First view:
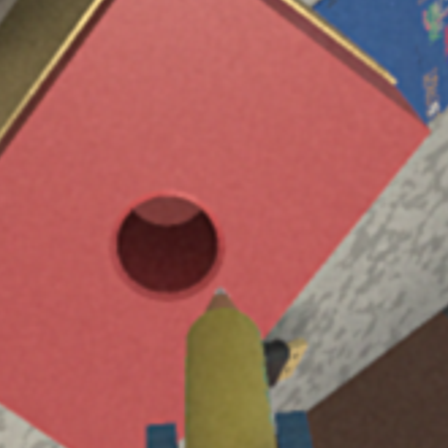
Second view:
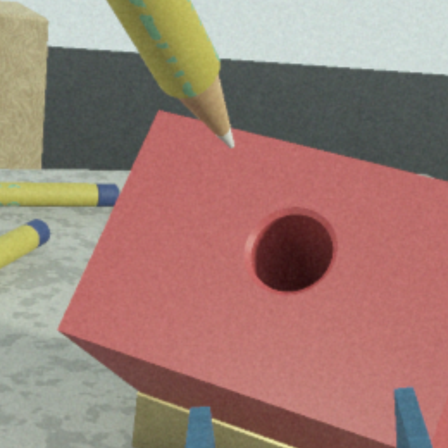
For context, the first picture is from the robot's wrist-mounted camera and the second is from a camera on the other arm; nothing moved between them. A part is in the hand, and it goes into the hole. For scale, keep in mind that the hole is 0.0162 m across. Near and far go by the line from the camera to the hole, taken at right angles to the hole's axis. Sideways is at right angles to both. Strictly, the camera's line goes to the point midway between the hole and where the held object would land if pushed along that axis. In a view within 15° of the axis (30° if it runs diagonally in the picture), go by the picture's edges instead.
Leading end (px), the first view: (220, 290)
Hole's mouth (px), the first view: (167, 246)
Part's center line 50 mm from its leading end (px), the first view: (228, 424)
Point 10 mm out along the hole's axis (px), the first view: (167, 264)
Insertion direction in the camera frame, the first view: [-0.01, -0.32, 0.95]
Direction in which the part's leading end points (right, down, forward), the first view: [0.00, -0.32, 0.95]
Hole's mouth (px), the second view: (290, 250)
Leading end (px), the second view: (231, 145)
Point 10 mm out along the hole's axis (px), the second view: (278, 228)
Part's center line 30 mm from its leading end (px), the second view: (172, 40)
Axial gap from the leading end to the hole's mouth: 29 mm
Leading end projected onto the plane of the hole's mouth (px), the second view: (273, 220)
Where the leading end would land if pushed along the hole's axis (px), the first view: (214, 236)
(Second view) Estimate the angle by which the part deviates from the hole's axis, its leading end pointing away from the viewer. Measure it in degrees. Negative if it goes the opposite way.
1
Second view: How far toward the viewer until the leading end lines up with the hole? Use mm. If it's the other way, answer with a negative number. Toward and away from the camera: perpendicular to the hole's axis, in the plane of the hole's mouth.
8
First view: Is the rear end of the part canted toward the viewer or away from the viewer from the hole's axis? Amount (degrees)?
0°
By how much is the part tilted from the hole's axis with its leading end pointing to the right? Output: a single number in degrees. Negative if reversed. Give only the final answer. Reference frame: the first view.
1
